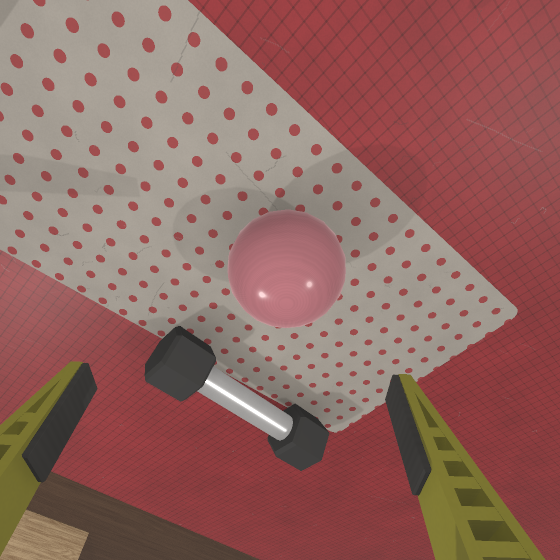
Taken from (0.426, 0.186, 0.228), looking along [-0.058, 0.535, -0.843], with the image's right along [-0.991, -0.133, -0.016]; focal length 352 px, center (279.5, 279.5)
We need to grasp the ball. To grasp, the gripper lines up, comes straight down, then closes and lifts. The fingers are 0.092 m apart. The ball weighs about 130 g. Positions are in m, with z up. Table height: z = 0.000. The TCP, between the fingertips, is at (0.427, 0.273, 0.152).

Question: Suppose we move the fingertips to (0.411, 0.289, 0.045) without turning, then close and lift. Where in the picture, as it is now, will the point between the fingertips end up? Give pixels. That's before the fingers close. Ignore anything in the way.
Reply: (286, 263)

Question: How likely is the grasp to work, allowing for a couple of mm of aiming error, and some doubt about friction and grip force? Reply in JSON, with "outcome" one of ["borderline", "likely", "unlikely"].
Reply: {"outcome": "likely"}

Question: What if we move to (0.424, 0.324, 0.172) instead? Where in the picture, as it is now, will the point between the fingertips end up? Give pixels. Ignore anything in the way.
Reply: (235, 528)

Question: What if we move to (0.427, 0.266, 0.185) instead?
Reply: (227, 474)

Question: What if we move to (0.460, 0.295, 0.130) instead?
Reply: (160, 367)

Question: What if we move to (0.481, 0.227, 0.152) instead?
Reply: (29, 223)
